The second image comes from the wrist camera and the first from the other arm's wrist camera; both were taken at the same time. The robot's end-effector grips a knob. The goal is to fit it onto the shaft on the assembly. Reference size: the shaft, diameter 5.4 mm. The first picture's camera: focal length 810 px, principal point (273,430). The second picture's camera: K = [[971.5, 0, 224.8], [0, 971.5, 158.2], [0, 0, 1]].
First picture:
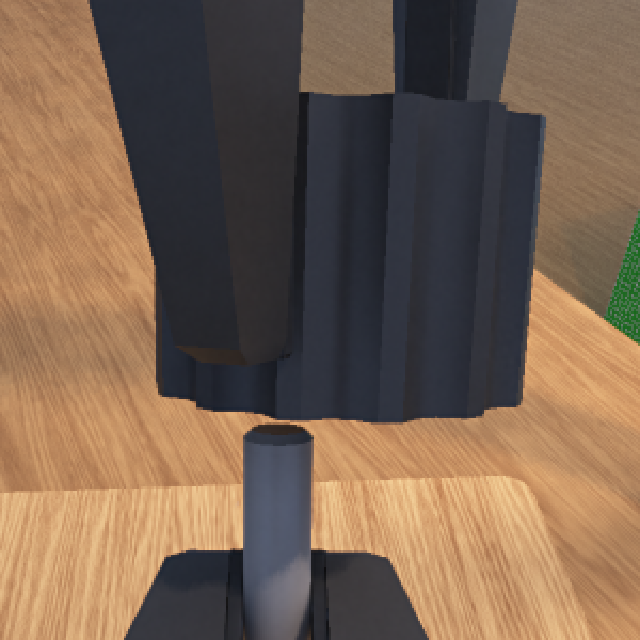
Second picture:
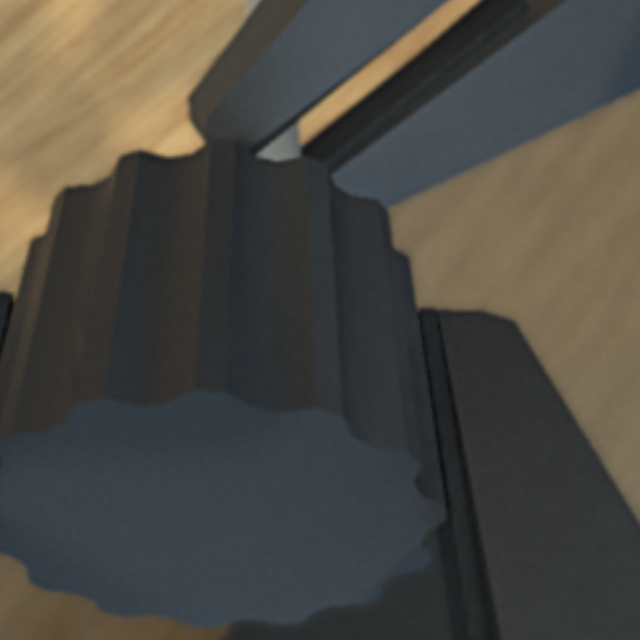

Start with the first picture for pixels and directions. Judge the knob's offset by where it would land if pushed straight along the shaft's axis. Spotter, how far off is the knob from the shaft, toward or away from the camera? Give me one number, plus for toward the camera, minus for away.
-2.4 mm
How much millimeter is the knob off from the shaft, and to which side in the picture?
4.4 mm to the right
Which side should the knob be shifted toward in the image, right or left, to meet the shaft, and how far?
Left, 4.4 mm
